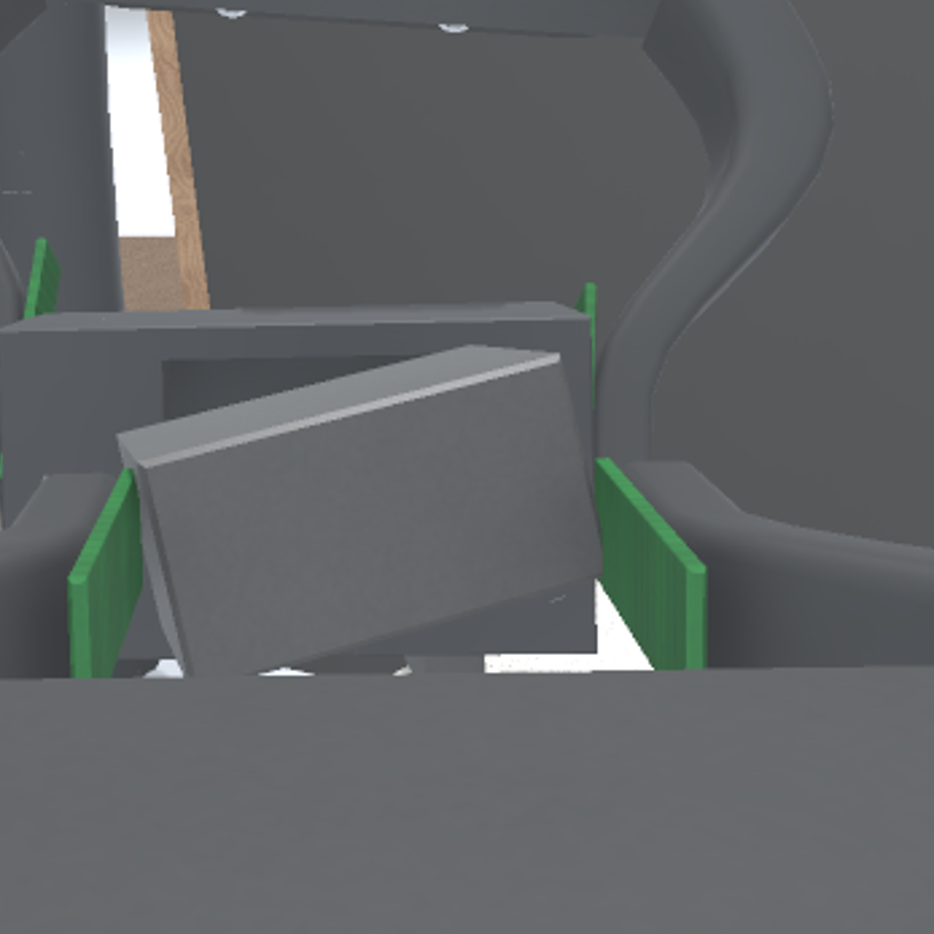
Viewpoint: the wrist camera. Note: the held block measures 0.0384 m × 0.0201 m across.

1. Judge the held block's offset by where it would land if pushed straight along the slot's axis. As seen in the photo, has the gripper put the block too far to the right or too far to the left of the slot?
It has put it too far to the left.

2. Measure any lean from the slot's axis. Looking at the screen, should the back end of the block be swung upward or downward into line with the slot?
downward

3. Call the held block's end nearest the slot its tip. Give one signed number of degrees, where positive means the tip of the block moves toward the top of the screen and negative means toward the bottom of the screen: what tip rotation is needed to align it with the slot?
3

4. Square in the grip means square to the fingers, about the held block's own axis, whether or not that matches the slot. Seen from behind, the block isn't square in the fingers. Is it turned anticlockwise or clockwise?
anticlockwise

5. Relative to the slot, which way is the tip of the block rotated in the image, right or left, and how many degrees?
Left, 12 degrees

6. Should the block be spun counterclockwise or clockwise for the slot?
Clockwise
